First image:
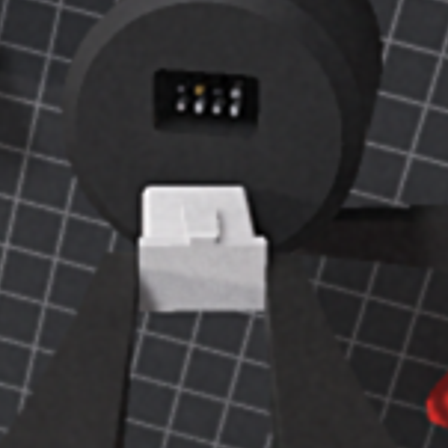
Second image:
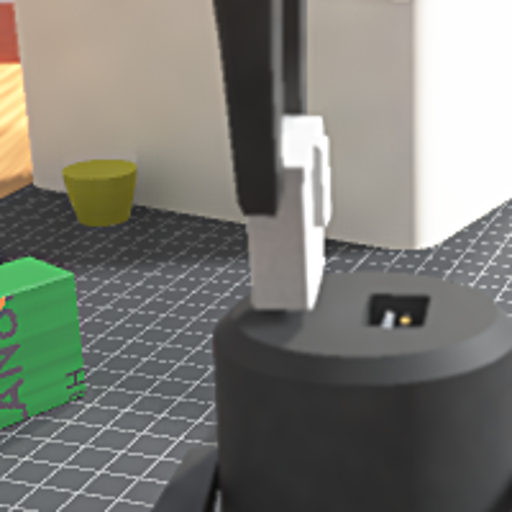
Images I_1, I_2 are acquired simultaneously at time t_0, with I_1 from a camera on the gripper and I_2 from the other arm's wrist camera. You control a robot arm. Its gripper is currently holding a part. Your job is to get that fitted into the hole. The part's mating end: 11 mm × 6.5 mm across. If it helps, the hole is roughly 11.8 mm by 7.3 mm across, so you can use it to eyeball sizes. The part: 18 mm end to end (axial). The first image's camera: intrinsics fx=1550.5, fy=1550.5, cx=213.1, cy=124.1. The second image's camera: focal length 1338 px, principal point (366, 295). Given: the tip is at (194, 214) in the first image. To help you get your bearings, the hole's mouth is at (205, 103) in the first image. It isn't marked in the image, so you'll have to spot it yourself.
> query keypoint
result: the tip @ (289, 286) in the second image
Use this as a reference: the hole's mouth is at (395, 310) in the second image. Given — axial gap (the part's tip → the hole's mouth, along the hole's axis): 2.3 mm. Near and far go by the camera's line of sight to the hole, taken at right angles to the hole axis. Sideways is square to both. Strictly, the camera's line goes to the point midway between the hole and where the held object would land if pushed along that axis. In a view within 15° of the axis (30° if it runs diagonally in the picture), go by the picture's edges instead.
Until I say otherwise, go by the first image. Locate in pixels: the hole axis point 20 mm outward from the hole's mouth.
(169, 164)
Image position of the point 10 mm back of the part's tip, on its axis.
(198, 248)
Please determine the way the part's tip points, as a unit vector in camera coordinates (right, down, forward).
[-0.05, -0.30, 0.95]
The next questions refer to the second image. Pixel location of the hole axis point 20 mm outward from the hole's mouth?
(394, 132)
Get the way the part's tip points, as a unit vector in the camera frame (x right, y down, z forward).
[0.02, 0.86, 0.51]
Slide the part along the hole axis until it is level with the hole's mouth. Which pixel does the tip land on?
(289, 305)
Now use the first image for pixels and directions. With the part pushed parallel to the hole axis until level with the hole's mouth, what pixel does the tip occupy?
(198, 206)
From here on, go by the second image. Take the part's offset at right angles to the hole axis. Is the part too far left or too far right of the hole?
left
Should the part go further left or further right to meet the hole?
right
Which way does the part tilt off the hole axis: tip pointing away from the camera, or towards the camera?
away
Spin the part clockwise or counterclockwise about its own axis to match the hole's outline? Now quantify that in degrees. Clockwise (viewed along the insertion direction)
1° clockwise
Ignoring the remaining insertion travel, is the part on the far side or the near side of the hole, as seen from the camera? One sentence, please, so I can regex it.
It is on the far side.
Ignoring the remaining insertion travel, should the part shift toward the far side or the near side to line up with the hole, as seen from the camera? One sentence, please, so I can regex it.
It should shift toward the near side.
